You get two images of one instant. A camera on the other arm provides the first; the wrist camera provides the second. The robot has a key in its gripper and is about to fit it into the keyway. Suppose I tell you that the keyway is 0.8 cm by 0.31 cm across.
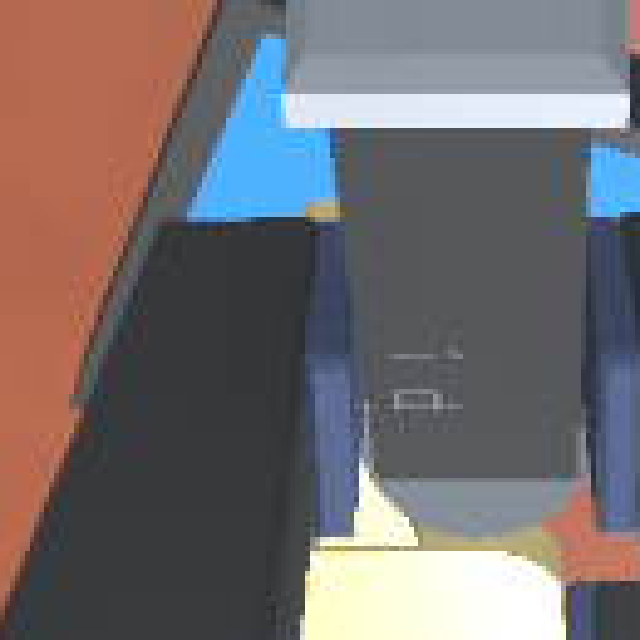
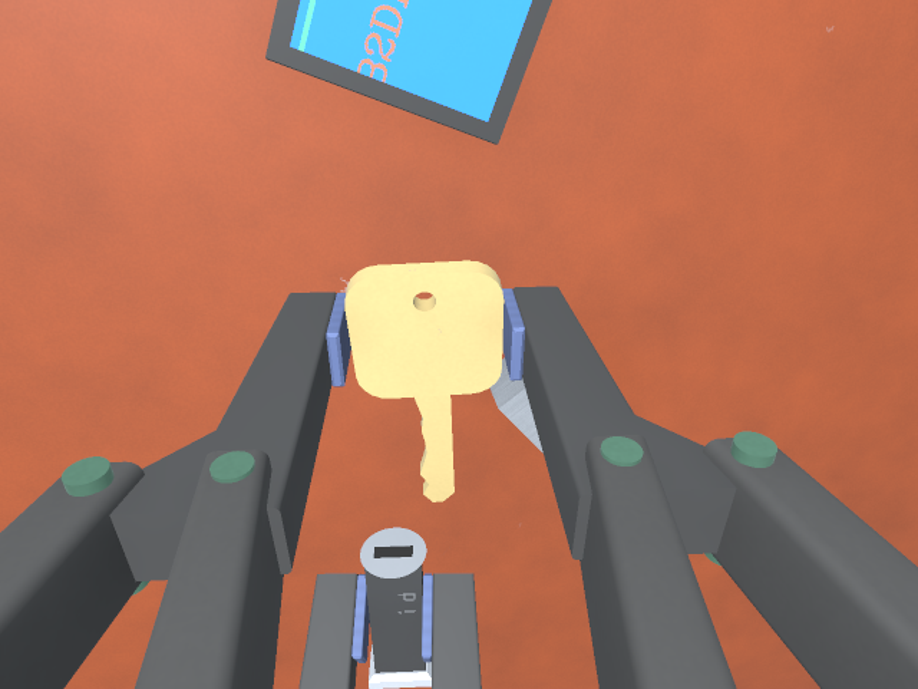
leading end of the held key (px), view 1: x=328, y=215
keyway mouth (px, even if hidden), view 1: x=477, y=432
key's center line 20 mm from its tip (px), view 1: x=358, y=419
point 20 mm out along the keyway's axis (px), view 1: x=485, y=578
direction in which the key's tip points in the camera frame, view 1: [-0.03, -0.64, -0.76]
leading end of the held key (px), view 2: x=437, y=496
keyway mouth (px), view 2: x=393, y=552
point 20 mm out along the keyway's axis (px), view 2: x=388, y=475
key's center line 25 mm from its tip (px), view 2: x=432, y=419
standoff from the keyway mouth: 0 mm
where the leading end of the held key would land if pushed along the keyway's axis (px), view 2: x=437, y=498
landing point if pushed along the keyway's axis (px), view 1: x=328, y=211
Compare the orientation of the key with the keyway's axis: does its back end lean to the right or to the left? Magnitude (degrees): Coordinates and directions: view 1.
0.4° right
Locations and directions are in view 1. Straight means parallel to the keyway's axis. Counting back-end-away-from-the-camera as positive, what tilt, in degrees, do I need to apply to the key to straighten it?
10.2 degrees
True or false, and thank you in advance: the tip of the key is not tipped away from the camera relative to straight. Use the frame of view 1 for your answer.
False
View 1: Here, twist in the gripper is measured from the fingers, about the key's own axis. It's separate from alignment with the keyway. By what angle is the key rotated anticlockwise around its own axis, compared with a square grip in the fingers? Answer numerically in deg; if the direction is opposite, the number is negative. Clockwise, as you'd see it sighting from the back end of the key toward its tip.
0.1
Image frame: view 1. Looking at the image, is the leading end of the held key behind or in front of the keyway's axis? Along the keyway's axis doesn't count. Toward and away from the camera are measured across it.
behind
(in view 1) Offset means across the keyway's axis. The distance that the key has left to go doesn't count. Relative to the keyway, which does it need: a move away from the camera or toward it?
toward
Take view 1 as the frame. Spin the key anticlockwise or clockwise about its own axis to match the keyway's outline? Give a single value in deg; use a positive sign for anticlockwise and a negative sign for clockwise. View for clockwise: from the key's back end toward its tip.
-0.9
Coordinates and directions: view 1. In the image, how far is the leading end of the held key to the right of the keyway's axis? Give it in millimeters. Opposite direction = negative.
-8
